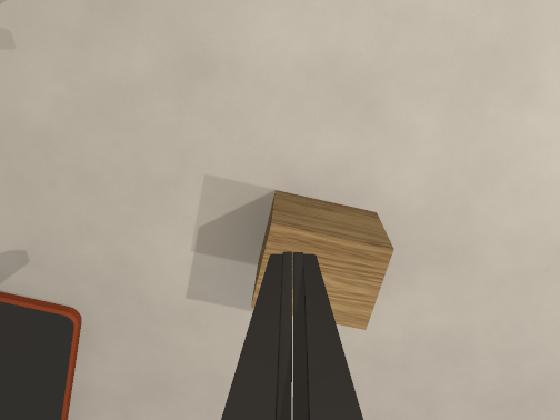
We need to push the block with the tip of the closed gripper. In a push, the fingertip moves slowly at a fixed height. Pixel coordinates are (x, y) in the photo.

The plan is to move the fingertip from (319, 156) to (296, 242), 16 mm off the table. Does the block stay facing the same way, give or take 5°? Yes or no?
No

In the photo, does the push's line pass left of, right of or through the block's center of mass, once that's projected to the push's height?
Left of it
